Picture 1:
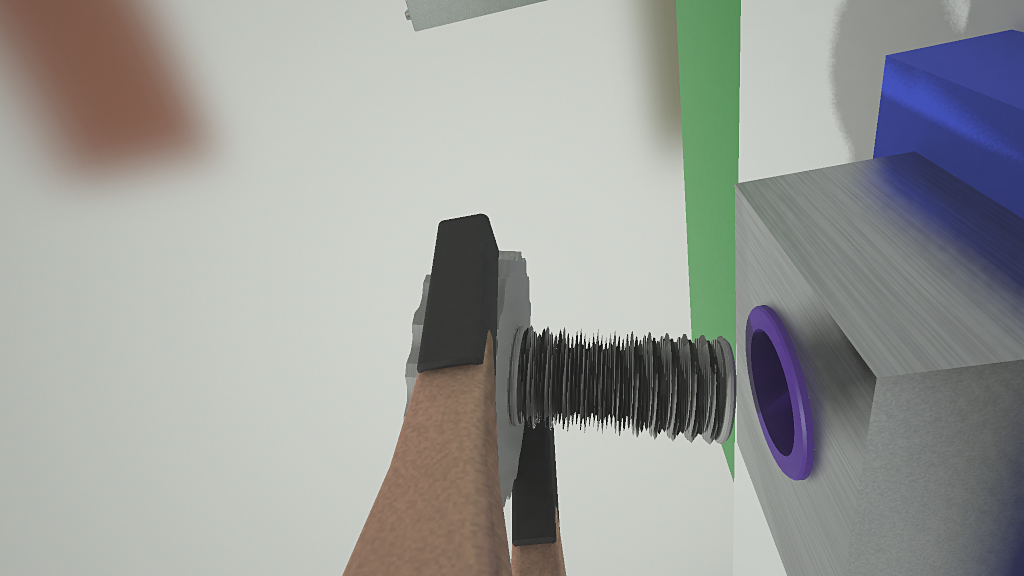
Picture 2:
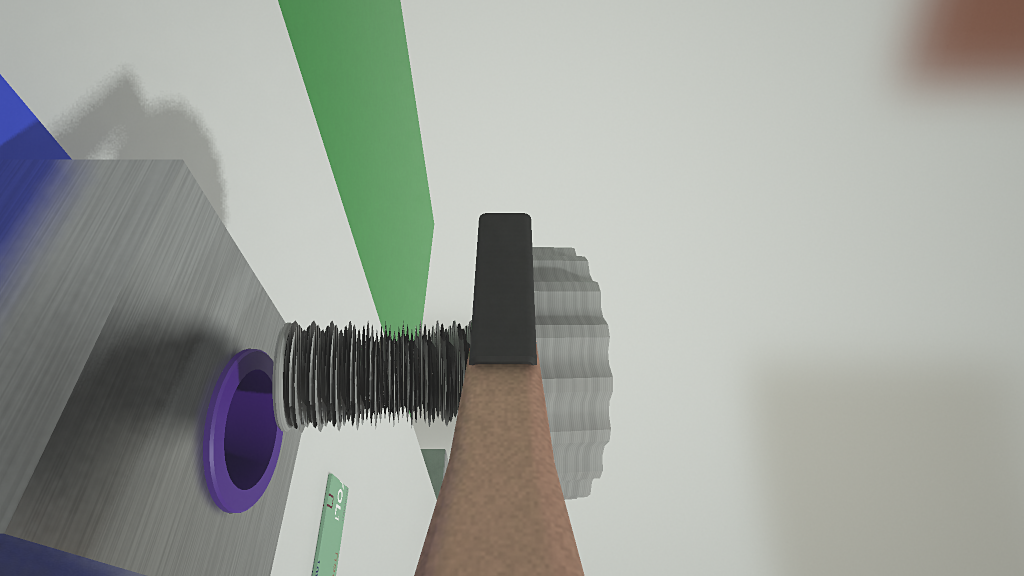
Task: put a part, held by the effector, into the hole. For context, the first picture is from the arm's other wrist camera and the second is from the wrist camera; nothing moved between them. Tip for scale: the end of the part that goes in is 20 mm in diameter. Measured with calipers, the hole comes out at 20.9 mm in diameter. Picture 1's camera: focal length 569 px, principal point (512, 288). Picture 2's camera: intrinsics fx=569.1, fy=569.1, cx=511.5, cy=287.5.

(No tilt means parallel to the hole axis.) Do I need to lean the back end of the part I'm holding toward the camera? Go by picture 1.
No.

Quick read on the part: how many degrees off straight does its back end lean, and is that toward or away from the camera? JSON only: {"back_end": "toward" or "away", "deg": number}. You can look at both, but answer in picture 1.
{"back_end": "toward", "deg": 2}

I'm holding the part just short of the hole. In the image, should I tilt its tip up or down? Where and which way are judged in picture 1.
Up

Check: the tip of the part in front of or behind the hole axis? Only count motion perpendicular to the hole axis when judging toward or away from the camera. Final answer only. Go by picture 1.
behind

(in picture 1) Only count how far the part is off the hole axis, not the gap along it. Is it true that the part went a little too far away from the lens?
Yes
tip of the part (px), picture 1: (724, 390)
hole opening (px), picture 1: (770, 391)
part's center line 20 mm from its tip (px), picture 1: (613, 382)
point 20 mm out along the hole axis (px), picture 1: (648, 406)
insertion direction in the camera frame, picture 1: [0.98, -0.16, -0.15]
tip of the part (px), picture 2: (283, 376)
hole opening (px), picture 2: (253, 428)
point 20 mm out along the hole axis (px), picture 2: (365, 428)
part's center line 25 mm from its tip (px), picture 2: (424, 373)
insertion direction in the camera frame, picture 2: [-1.00, 0.00, 0.00]
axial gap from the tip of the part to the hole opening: 6 mm
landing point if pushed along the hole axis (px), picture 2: (252, 376)
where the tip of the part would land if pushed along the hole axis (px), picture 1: (755, 386)

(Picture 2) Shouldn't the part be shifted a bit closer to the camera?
No

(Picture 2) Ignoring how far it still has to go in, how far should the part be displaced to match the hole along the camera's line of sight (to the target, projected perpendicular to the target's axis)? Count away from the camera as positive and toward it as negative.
+2 mm
